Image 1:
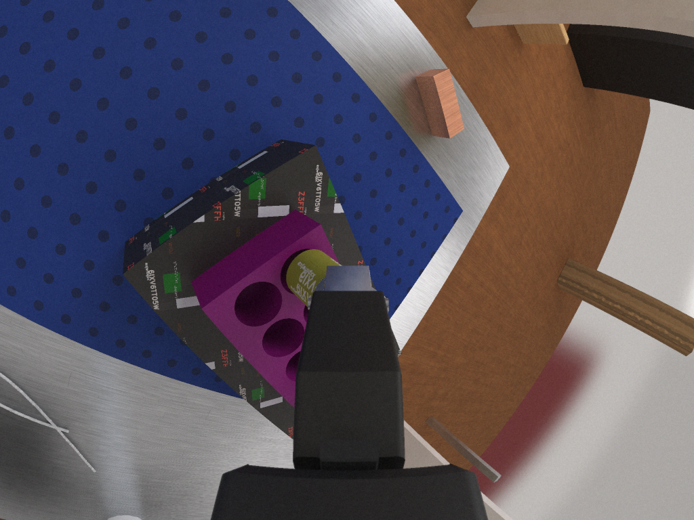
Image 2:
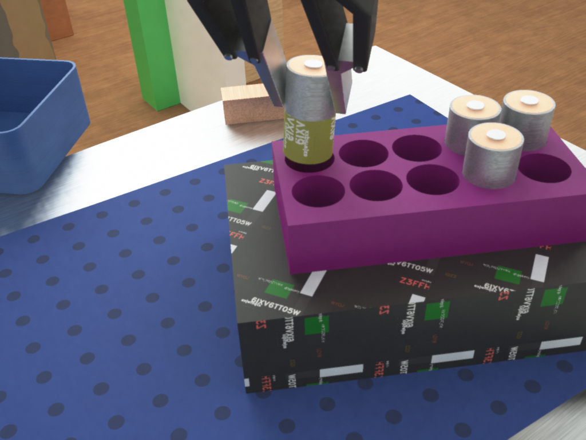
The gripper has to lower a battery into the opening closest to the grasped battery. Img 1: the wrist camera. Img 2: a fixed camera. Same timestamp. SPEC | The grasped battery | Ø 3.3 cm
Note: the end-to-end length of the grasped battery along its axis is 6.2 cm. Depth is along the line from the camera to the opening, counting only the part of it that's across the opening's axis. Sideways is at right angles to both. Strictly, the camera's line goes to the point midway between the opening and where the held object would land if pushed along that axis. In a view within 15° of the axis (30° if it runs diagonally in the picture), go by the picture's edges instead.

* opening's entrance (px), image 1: [303, 272]
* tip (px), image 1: [308, 272]
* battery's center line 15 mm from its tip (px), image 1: [320, 282]
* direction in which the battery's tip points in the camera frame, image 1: [-0.59, -0.40, 0.70]
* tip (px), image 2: [307, 151]
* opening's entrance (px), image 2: [309, 158]
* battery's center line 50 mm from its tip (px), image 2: [312, 82]
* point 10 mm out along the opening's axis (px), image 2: [309, 145]
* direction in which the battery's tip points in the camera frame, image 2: [-0.04, 0.80, 0.60]
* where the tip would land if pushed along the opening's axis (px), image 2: [307, 156]
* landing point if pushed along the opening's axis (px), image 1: [305, 269]
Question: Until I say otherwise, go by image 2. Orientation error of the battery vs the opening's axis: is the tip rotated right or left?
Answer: left
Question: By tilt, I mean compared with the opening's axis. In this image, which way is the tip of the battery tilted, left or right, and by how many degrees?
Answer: Left, 4 degrees
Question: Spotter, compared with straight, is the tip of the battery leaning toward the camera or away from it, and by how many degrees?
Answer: Toward the camera, 2°
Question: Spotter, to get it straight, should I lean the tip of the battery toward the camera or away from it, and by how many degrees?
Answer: Away from the camera, 2°
